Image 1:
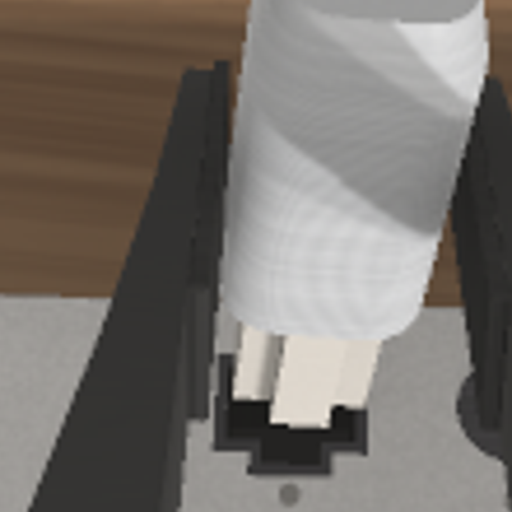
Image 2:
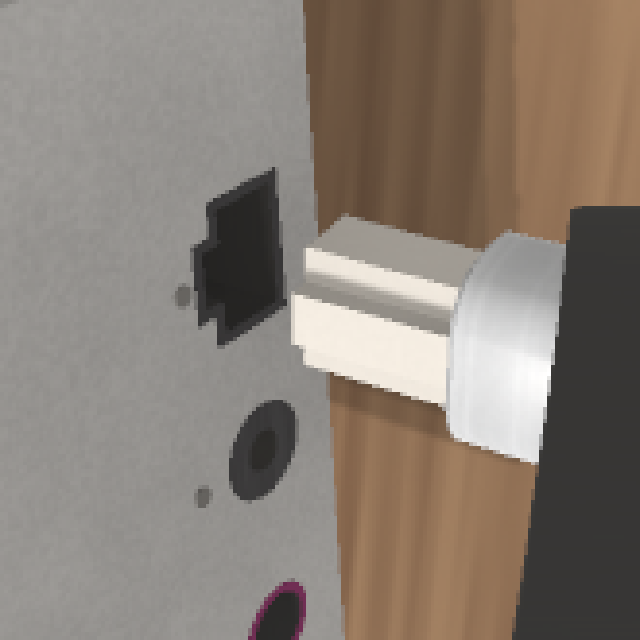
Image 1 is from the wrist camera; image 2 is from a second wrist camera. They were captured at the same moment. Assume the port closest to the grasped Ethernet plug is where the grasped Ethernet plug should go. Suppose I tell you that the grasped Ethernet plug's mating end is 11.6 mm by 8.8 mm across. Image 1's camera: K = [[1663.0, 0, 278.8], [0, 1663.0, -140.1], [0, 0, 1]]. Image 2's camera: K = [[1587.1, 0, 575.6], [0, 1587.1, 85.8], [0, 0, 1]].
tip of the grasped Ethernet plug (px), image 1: (298, 370)
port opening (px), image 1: (291, 403)
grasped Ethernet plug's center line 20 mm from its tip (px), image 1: (326, 234)
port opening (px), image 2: (247, 257)
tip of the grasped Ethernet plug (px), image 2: (322, 288)
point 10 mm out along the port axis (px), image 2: (335, 282)
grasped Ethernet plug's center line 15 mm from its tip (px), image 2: (478, 332)
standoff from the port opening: 0.009 m
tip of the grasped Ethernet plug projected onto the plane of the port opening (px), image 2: (242, 265)
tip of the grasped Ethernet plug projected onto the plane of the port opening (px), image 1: (297, 411)

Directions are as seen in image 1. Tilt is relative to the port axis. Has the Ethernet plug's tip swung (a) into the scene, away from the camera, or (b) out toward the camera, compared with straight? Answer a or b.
b

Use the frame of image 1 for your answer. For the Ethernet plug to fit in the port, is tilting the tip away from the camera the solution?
Yes

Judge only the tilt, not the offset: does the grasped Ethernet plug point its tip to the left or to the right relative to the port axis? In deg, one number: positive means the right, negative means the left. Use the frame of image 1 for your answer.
-5.2

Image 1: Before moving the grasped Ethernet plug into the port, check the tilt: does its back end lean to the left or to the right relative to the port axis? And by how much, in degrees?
5.2° right

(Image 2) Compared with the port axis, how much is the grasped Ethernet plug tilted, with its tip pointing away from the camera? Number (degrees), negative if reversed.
-10.4

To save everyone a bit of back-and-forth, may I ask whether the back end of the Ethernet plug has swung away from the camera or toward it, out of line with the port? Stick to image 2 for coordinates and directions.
Away
